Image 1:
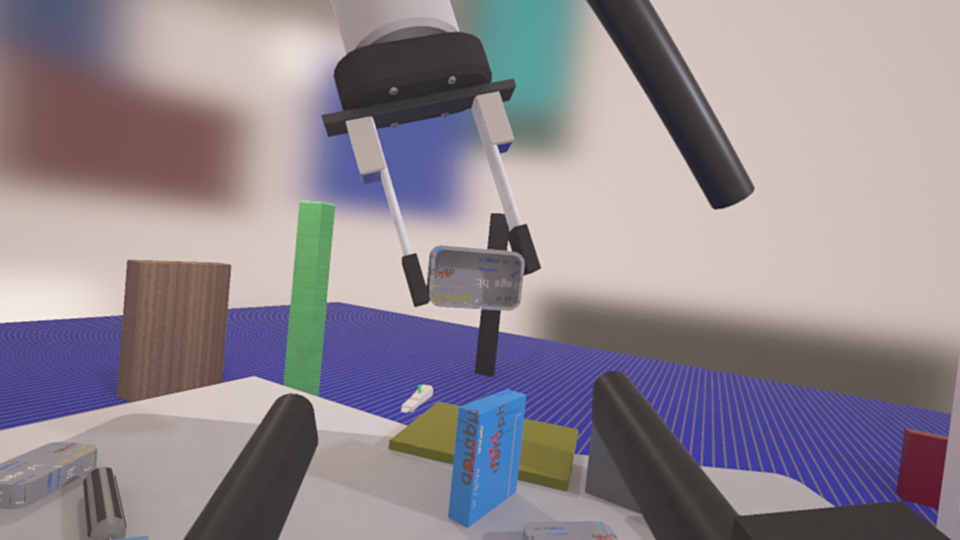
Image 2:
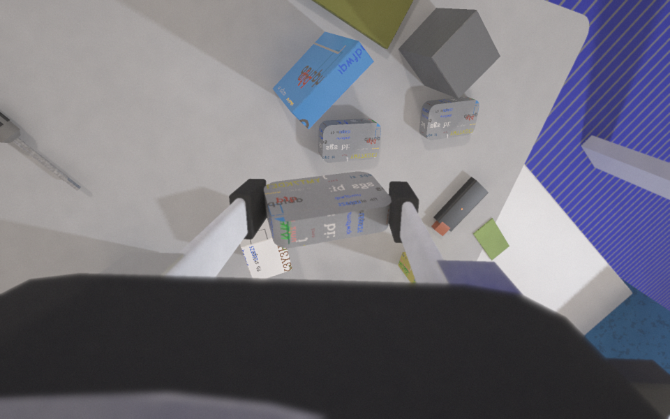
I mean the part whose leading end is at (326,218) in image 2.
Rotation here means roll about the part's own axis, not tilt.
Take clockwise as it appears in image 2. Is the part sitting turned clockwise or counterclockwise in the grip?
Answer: counterclockwise
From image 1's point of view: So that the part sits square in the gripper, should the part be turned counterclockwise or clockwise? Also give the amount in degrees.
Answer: 20° counterclockwise
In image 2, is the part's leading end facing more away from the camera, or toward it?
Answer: away
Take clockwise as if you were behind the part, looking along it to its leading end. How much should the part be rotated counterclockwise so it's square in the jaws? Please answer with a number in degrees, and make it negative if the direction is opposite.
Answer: -20
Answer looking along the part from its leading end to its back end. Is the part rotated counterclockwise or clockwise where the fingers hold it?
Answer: clockwise
